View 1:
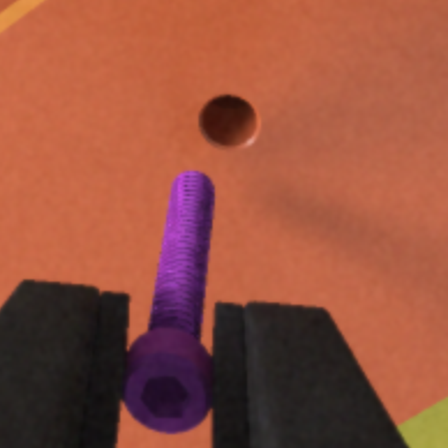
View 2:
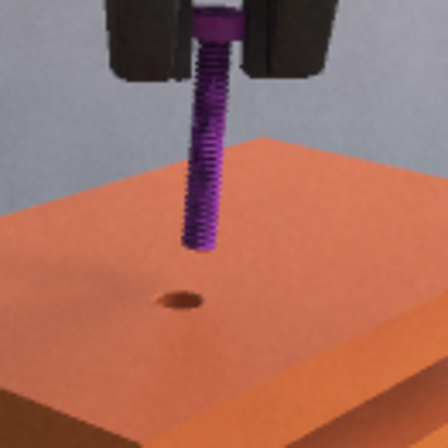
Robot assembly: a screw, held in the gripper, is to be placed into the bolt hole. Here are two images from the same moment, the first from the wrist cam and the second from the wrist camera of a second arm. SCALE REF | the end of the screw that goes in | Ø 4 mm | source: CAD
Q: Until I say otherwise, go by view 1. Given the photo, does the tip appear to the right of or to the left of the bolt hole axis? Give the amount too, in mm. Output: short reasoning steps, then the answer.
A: Tip at [193, 189], bolt hole at [229, 122]
Gap along the axis ≈ 4.5 mm
Pushed straight in, it lands at [195, 164]
Its miss has a component of 33.0 px left
Scale that way ≈ 10.86 px/mm
Offset = 33.0 / 10.86 = 3.0 mm
Answer: 3.0 mm left
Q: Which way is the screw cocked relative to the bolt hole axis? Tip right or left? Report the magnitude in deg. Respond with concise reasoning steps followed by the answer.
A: Tip at [193, 189]
20 mm back along its center line: [174, 333]
If it were straight, that would be at [184, 334]
The difference has a component of 10.8 px left
At about 13.88 px/mm, that's 10.8 / 13.88 = 0.8 mm
Its tail end leans asin(0.8 / 20) = 2° that way, so its tip points right
Answer: 2° right
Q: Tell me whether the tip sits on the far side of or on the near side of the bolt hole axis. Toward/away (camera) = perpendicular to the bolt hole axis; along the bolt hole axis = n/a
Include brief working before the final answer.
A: View 1: tip at [193, 189], bolt hole at [229, 122]
View 2: tip at [198, 245], bolt hole at [178, 299]
Let g be the gap along the axis, d the offset away from view 1's camera, and s the offset to the right in view 1
s ≈ -3.0 mm
In view 1 it looks 5.9 mm out along the axis: 0.45 g + 0.89 d + 0.03 s = 5.9
In view 2 it looks 6.0 mm out along the axis: 0.94 g + 0.34 d - 0.08 s = 6.0
Solving: g = 4.5 mm, d = 4.4 mm
Answer: Far side
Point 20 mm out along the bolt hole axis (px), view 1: [229, 246]
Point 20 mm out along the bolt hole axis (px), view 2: [185, 120]
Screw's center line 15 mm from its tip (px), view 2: [208, 114]
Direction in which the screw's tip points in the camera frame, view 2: [-0.06, 0.98, 0.21]
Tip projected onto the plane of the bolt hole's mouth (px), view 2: [197, 284]
